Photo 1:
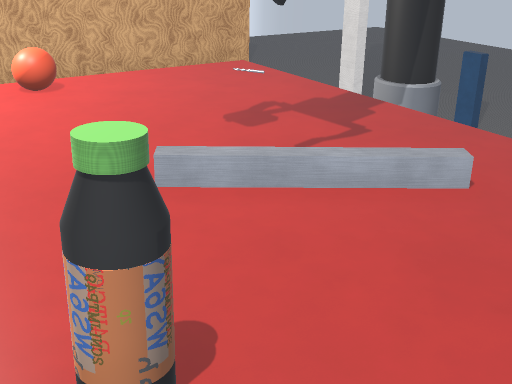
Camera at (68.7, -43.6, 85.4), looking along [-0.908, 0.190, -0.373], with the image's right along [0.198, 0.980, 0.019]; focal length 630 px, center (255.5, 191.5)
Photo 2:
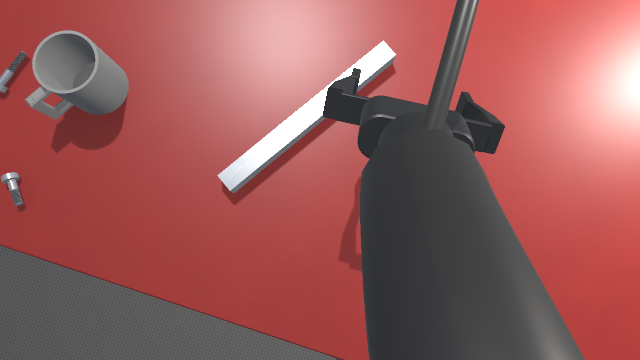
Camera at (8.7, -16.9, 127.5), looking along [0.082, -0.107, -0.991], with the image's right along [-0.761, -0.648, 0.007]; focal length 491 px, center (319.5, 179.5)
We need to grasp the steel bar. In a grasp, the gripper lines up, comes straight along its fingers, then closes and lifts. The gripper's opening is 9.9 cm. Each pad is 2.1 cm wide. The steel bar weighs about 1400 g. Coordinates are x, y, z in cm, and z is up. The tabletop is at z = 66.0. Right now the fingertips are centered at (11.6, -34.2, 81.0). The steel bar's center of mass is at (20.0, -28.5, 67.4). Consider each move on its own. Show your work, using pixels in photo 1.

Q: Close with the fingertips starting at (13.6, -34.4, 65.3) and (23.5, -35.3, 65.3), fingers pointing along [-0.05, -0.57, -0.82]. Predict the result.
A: Open fingertips: (232, 168) and (241, 210)
Their height above the table: -0.7 cm
Way in: a finger hits the table at (266, 205).
Answer: A finger hits the table on the way in.

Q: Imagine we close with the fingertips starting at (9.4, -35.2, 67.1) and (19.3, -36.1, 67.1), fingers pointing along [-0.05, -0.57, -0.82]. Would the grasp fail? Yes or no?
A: Open fingertips: (217, 137) and (223, 172)
Their height above the table: 1.1 cm
Way in: a finger hits the steel bar at (255, 155).
Answer: Yes

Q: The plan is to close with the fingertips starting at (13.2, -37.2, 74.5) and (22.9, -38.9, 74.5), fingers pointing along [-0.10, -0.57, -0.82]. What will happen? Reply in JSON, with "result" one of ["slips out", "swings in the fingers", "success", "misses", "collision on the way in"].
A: Open fingertips: (200, 71) and (193, 97)
Their height above the table: 8.5 cm
Way in: clear.
Between the pads: nothing. They close 6.2 cm short of it.
Answer: {"result": "misses"}

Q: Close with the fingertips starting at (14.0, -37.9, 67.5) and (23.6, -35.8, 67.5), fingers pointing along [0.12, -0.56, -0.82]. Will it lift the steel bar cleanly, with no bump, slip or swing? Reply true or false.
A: Open fingertips: (194, 149) and (235, 186)
Their height above the table: 1.5 cm
Way in: clear.
The fingers overlap it by 2.3 cm from their tips.
Width at the pads: 3.8 cm
Once gripped, the pads press on it about 25° from head-on.
Weight: about 1400 g
Center of mass: (312, 167)
That's more twist than the pads can resist.
Answer: false

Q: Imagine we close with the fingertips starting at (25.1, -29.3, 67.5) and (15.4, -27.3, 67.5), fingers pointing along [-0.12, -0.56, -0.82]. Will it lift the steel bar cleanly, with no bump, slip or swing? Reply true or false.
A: Open fingertips: (321, 188) and (311, 149)
Their height above the table: 1.5 cm
Way in: clear.
The fingers overlap it by 2.3 cm from their tips.
Width at the pads: 2.4 cm
Once gripped, the pads press on it head-on.
Weight: about 1400 g
Center of mass: (312, 167)
The pads can hold that.
Answer: true
